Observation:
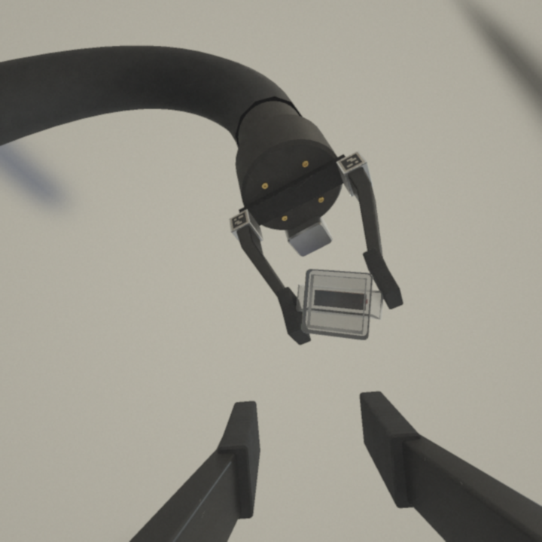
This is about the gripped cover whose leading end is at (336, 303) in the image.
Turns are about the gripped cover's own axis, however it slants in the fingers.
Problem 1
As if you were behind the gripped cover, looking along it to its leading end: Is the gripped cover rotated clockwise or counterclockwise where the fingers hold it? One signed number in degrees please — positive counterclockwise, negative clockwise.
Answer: 28.4
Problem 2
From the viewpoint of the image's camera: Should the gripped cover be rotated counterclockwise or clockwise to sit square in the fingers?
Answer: counterclockwise
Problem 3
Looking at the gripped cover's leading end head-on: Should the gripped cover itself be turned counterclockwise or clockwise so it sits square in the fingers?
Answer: counterclockwise
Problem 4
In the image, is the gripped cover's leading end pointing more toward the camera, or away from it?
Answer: toward
